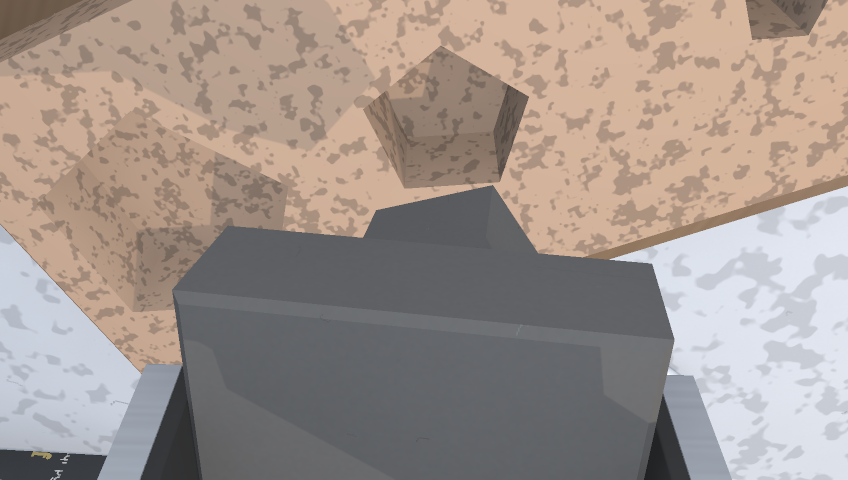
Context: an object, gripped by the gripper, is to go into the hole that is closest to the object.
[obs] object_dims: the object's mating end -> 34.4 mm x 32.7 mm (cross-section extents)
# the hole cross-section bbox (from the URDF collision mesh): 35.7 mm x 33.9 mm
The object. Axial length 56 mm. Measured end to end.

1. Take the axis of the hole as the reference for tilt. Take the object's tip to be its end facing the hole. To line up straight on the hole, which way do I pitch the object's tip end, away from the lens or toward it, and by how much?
Toward the lens, 11°
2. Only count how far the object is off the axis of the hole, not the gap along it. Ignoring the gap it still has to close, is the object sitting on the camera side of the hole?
No
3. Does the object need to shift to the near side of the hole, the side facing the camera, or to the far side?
near
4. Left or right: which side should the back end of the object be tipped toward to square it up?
Right
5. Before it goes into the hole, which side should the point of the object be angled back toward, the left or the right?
It should be angled back toward the left.
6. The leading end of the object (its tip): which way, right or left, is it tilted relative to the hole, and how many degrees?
Right, 7°
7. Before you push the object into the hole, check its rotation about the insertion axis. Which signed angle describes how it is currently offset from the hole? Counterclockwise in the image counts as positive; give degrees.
-24°
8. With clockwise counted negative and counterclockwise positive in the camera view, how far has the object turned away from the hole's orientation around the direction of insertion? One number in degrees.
-24°
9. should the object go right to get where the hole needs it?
no
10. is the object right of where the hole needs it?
yes
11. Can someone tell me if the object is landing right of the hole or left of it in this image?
It's landing right of it.
